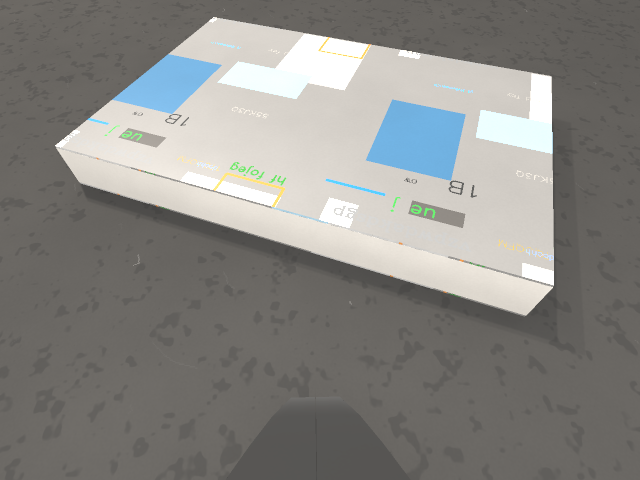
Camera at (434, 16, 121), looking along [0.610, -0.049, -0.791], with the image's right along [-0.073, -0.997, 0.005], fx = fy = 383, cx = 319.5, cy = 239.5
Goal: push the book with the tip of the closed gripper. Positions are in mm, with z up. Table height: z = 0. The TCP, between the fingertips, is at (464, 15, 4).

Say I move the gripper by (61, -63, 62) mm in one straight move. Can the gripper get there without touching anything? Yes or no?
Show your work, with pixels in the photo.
Path of the gripper's tip: (315, 403) to (535, 80)
Height above the table: 4 mm to 67 mm
Nothing is in the way.
Answer: Yes

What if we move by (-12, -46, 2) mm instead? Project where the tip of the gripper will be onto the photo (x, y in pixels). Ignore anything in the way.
(485, 434)

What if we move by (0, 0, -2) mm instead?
(315, 405)

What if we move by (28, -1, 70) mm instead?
(309, 145)

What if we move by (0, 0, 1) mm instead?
(315, 402)
